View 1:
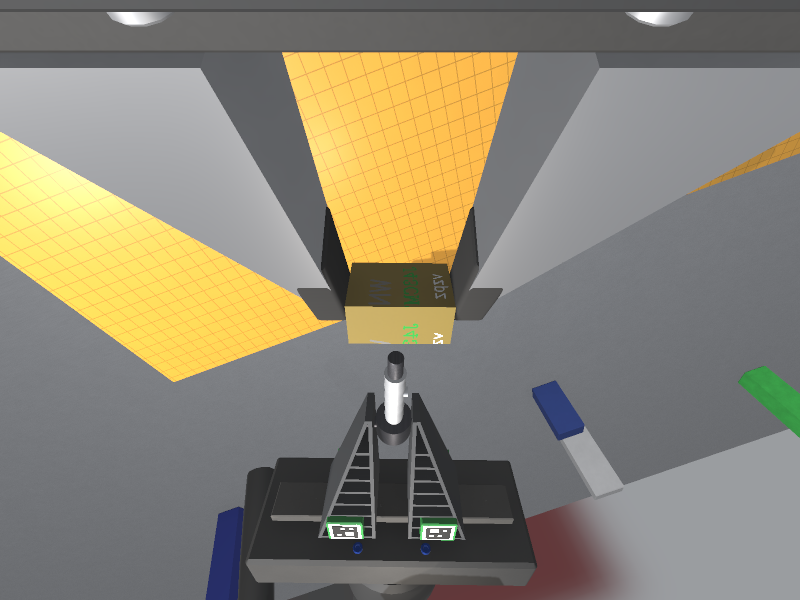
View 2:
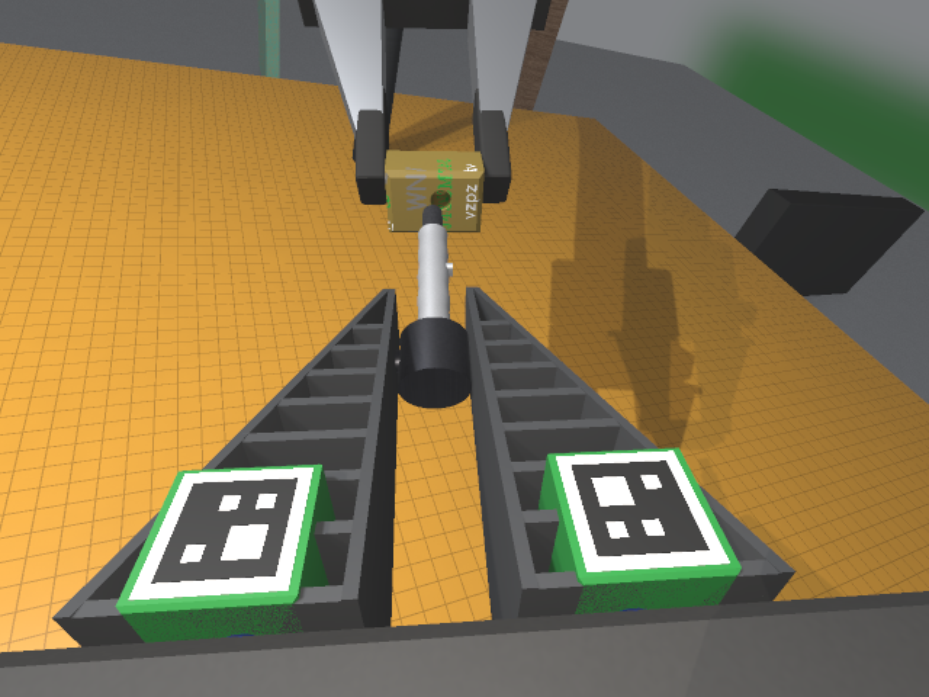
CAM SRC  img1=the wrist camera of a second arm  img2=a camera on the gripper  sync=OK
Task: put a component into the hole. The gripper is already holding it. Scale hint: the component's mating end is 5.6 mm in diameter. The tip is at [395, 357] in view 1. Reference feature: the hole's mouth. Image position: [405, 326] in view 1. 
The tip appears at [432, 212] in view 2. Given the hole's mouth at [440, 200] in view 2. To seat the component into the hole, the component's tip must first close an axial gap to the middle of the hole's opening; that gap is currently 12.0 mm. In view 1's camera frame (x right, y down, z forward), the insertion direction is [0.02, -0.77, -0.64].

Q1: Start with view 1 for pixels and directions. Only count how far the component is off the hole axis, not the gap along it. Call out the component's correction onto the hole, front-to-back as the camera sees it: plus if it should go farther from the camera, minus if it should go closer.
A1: +2 mm

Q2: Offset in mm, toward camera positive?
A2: 2 mm

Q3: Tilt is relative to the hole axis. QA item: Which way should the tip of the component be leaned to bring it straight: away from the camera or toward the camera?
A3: The tip should be leaned 9° away from the camera.

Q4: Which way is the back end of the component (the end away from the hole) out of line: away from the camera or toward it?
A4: Away from the camera

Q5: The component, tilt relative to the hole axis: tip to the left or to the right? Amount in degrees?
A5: Right, 1°
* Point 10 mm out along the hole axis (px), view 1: [404, 348]
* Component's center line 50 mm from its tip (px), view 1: [393, 418]
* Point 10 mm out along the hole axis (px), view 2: [441, 216]
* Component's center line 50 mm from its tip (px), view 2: [434, 349]
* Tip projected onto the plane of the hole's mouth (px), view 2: [431, 193]
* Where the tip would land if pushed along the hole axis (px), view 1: [396, 332]
